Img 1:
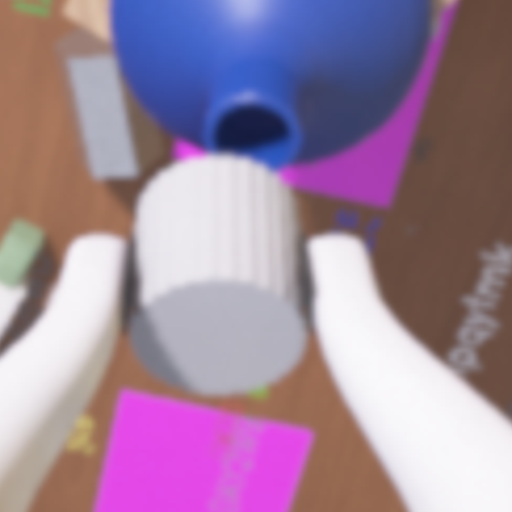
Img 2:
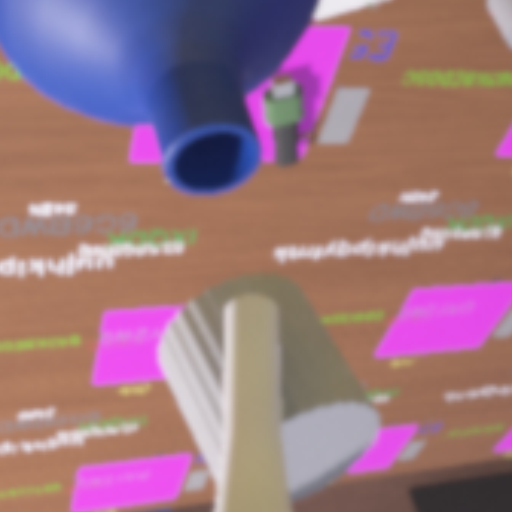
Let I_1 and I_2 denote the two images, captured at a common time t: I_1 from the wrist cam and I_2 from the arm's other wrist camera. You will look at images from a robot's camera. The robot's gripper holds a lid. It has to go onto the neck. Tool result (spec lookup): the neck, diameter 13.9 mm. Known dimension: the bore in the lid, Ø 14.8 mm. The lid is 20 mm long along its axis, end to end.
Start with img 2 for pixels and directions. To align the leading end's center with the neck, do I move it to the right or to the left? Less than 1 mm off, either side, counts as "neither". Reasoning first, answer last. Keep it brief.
Leading end at (233, 330), neck at (214, 162)
Gap along the axis ≈ 25.5 mm
Pushed straight on, it lands at (189, 178)
Its miss has a component of 28.4 px to the left
Scale that way ≈ 7.31 px/mm
Offset = 28.4 / 7.31 = 3.9 mm
Answer: Right
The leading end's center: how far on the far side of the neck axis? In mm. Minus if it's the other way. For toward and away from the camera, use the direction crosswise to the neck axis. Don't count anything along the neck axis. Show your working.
Img 2: leading end at (233, 330), neck at (214, 162)
Img 1: leading end at (218, 216), neck at (252, 139)
Let g be the gap along the axis, d the offset away from img 2's camera, and s the offset to the right in img 2
s ≈ -3.9 mm
In img 2 it looks 20.2 mm out along the axis: 0.75 g + 0.66 d + 0.01 s = 20.2
In img 1 it looks -2.8 mm across the axis (right is positive): -0.96 d + 0.28 s = -2.8
Solving: g = 25.4 mm, d = 1.8 mm
Answer: +1.8
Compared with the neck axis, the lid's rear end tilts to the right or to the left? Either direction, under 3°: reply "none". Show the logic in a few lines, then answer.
Leading end at (233, 330)
20 mm back along its center line: (302, 458)
If it were straight, that would be at (274, 474)
The difference has a component of 31.6 px to the right
At about 8.77 px/mm, that's 31.6 / 8.77 = 3.6 mm
Its rear end leans asin(3.6 / 20) = 10° that way, so its leading end points to the left
Answer: Right
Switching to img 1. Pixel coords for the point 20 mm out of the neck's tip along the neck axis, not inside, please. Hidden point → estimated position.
(241, 216)
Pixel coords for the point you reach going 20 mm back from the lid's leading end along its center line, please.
(218, 338)
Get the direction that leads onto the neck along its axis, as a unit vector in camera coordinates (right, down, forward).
[0.09, -0.54, 0.84]
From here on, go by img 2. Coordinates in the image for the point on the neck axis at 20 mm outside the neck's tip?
(250, 279)
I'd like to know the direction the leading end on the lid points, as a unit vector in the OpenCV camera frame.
[-0.42, -0.74, 0.52]
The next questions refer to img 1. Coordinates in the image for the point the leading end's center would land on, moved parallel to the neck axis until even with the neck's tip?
(235, 116)
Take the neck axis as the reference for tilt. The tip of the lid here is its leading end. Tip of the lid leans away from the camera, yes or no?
No
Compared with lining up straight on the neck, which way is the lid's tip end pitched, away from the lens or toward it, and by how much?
Toward the lens, 9°
